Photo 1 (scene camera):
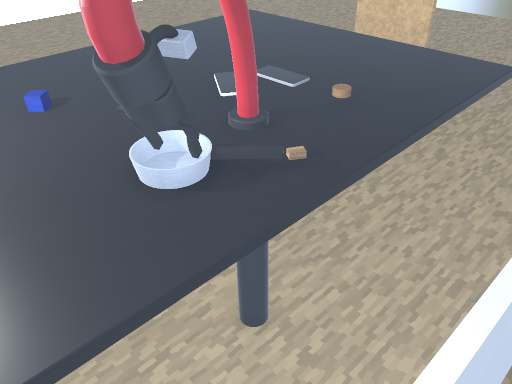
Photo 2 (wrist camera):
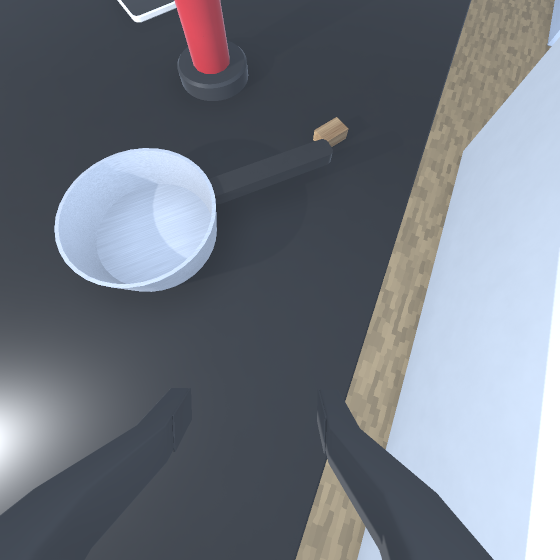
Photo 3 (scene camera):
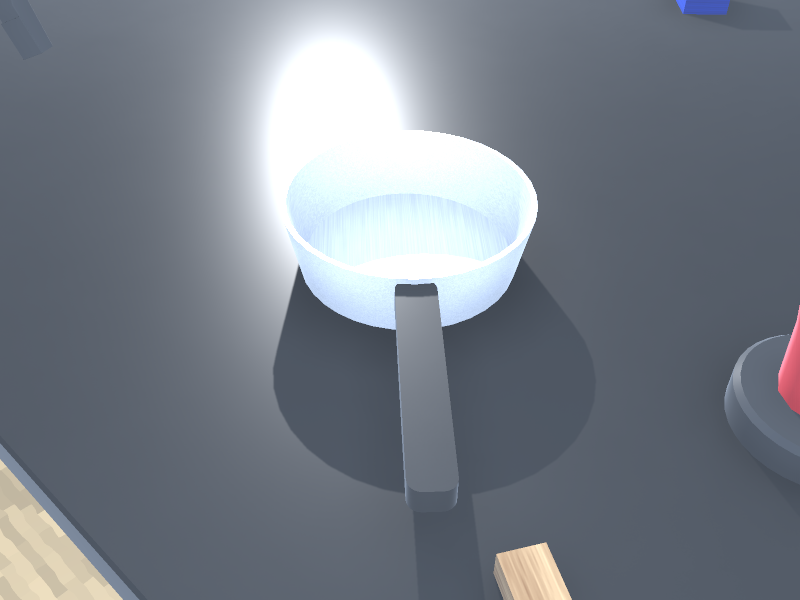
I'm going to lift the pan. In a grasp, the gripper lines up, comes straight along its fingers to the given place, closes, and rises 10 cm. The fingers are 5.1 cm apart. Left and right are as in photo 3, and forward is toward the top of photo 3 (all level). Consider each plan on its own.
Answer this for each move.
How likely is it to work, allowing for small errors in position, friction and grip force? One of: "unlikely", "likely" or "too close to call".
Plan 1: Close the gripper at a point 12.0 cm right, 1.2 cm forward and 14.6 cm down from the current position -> unlikely
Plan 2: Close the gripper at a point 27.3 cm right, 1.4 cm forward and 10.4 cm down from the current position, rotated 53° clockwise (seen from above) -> unlikely
